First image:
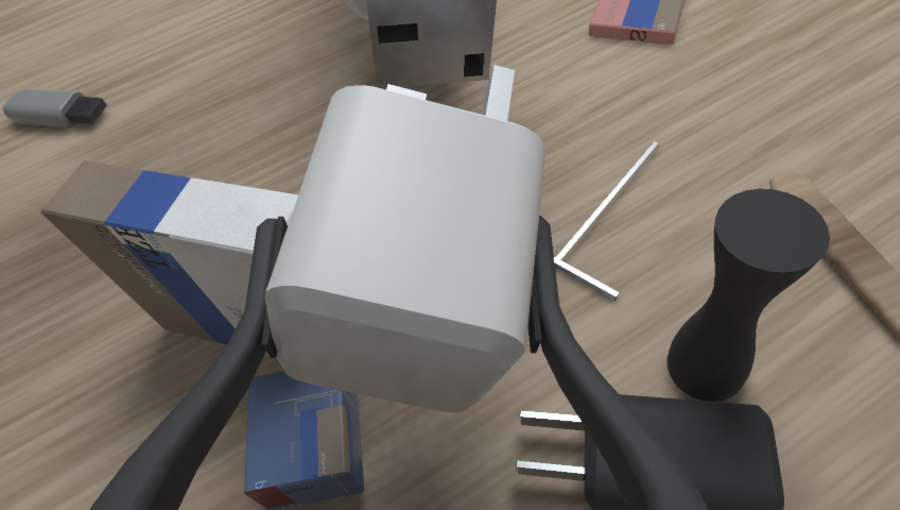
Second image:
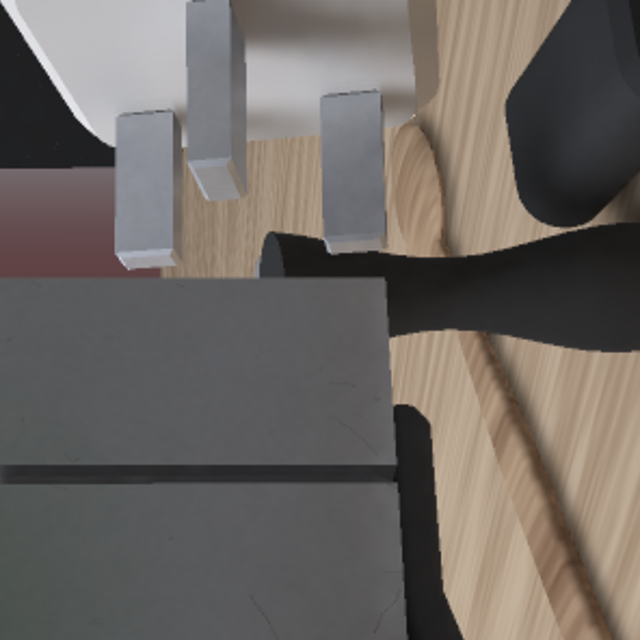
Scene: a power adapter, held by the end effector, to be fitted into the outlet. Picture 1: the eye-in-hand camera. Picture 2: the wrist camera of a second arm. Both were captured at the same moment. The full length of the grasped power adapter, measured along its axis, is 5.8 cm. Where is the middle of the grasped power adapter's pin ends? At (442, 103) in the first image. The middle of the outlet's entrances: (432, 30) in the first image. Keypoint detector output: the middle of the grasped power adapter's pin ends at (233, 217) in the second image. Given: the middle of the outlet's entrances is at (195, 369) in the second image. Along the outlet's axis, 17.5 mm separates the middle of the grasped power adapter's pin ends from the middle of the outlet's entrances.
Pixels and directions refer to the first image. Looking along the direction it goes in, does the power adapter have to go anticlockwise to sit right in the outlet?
Yes
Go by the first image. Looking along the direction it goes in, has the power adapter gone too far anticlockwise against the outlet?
No
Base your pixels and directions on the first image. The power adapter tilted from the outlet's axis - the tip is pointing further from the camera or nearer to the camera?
further
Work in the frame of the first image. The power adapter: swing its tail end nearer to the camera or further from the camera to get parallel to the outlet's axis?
further
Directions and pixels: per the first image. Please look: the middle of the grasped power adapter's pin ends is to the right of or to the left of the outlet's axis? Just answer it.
left
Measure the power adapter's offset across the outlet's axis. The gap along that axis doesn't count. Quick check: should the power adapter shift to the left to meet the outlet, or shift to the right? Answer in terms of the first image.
It should shift to the right.
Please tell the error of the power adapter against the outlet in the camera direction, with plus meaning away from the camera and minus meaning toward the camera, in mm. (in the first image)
+3.3 mm
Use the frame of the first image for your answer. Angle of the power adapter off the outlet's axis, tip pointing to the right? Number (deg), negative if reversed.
16.4
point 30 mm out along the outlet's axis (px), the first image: (451, 140)
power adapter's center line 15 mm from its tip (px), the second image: (232, 75)
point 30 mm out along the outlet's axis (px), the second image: (201, 122)
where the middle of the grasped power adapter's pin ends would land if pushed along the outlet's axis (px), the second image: (232, 368)
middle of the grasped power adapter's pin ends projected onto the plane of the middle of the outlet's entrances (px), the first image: (432, 42)
